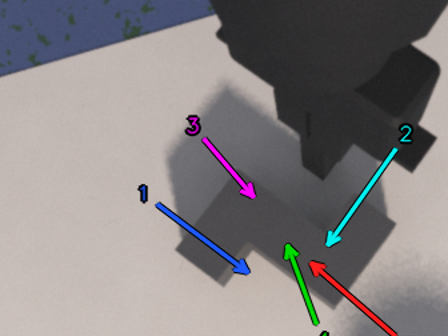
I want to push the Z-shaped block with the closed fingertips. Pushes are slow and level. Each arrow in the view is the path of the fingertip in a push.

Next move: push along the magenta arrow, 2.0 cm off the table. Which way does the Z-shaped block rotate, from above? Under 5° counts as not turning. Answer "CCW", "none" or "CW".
none
